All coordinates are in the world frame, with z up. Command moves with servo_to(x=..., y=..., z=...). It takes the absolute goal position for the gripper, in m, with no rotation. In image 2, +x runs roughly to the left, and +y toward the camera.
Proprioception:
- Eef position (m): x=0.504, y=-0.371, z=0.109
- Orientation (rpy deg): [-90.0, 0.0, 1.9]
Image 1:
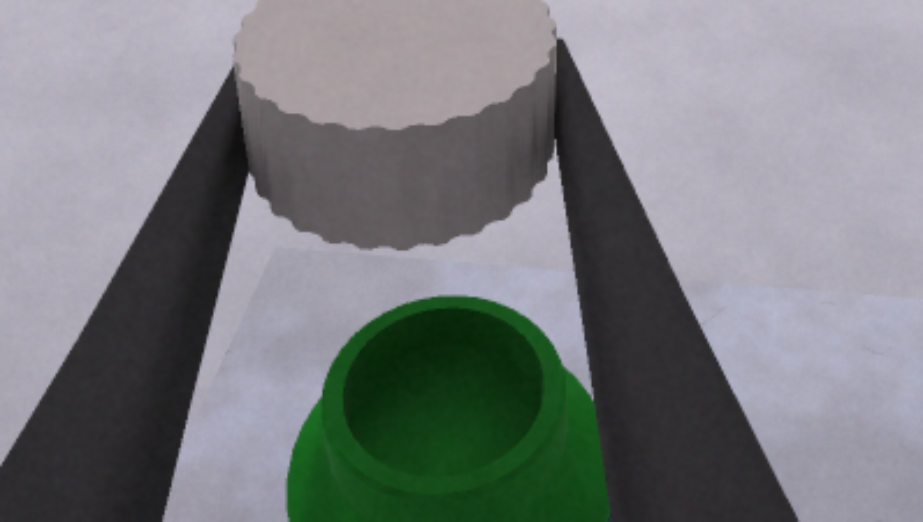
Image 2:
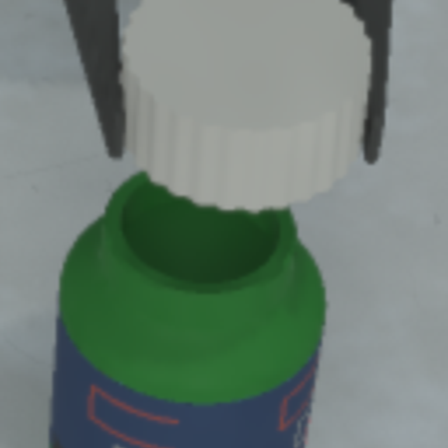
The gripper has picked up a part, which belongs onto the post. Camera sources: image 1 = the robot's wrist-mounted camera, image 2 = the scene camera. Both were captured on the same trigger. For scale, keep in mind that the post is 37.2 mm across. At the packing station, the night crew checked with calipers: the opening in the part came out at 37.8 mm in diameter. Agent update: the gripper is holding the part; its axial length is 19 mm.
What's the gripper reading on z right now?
0.109 m
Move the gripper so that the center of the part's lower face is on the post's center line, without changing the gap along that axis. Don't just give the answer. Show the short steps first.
Now at x=0.504, y=-0.371, z=0.109
Move by x=0.004, y=-0.012, z=0.000
x: 0.504 + 0.004 = 0.508
y: -0.371 - 0.012 = -0.383
z: 0.109 + 0.000 = 0.109
Final answer: servo_to(x=0.508, y=-0.383, z=0.109)
